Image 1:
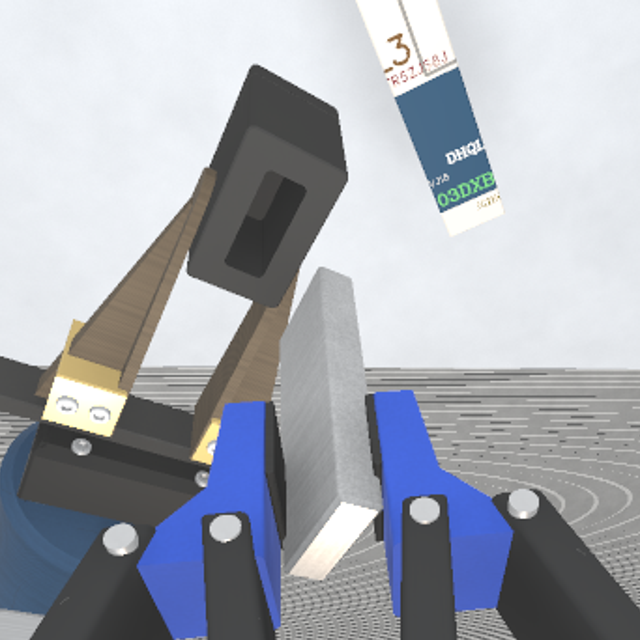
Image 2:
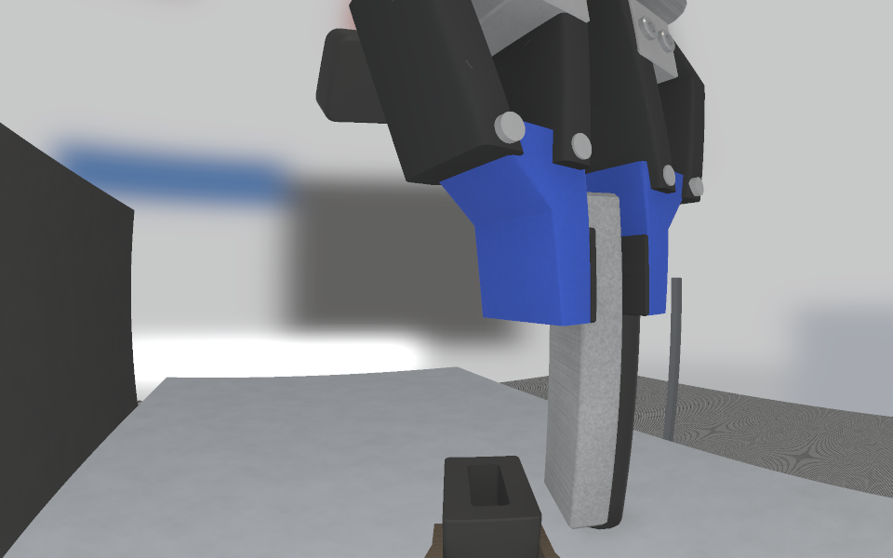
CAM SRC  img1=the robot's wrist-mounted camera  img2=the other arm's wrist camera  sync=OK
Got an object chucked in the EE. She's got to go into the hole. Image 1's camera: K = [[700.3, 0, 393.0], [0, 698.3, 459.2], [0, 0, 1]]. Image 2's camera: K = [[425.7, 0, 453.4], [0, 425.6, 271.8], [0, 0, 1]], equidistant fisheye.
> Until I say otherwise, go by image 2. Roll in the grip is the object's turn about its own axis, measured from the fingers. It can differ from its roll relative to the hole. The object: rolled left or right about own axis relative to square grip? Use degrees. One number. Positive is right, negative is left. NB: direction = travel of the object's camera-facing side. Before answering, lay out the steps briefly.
Across its leading end, its midline runs from (558, 505) to (586, 501)
Square in the fingers, that would run from (562, 508) to (582, 498)
So it's rolled about 29° left
=> -29
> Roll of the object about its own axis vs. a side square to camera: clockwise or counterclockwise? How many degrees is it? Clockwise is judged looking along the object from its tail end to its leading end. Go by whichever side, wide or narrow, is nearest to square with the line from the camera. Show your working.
Across its leading end, its midline runs from (558, 505) to (586, 501)
Square to the camera, that would run from (558, 502) to (587, 504)
So it's rolled about 19° counterclockwise
=> Counterclockwise, 19°
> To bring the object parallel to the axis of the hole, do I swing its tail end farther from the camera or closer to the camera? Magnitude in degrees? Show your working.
If it were straight, the object would be seen about 61° from end-on
It's seen about 61° from end-on
Its tail end leans 61 - 61 = 0°
=> 0°
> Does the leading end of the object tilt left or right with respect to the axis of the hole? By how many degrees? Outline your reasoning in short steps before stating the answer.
Leading end at (572, 503)
30 mm back along its center line: (581, 377)
If it were straight, that would be at (581, 377)
The difference has a component of 0.0 px left
At about 4.69 px/mm, that's 0.0 / 4.69 = 0.0 mm
Its tail end leans asin(0.0 / 30) = 0° that way
=> 0°
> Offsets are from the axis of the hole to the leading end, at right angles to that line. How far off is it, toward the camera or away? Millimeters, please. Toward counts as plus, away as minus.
+10.1 mm
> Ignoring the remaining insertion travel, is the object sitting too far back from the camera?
No.
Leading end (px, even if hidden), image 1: (314, 309)
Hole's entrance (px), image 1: (264, 227)
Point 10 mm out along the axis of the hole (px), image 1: (264, 253)
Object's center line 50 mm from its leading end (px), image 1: (326, 471)
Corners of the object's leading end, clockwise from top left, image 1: (321, 267), (348, 278), (308, 347), (283, 338)
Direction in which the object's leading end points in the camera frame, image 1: [-0.12, -0.74, 0.66]
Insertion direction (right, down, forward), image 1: [-0.12, -0.74, 0.66]
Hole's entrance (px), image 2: (486, 483)
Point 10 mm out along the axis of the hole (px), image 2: (487, 447)
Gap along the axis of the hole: 0.1 mm
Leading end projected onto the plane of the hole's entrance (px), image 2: (572, 504)
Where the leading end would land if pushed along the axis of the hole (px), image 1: (314, 309)
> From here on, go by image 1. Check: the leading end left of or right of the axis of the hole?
Right
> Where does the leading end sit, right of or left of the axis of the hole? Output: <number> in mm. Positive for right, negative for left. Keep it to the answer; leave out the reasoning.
+10.2
